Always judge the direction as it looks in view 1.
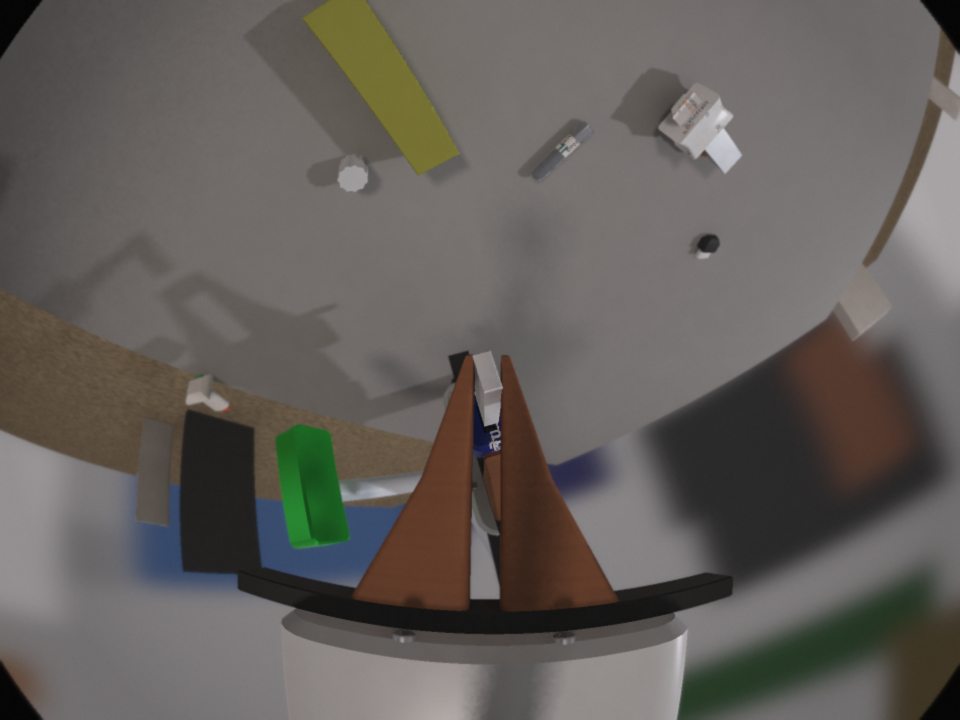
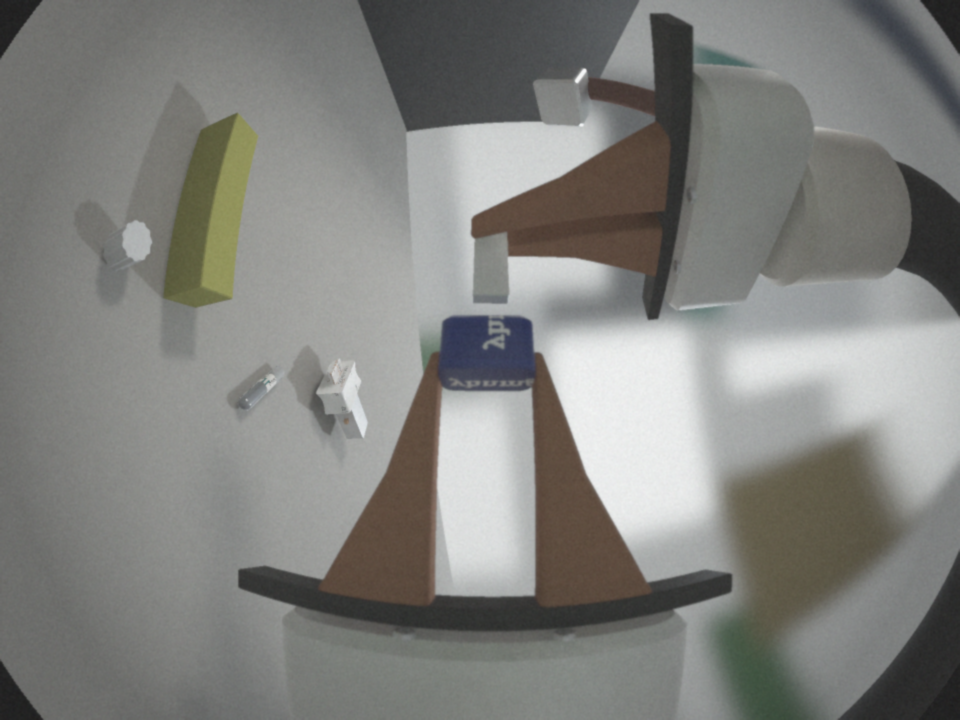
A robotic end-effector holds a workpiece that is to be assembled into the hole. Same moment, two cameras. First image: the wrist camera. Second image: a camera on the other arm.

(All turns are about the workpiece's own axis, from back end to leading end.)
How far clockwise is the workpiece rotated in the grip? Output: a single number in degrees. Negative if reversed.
-17

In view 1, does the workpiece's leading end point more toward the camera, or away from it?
Away

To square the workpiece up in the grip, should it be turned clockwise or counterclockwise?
Clockwise
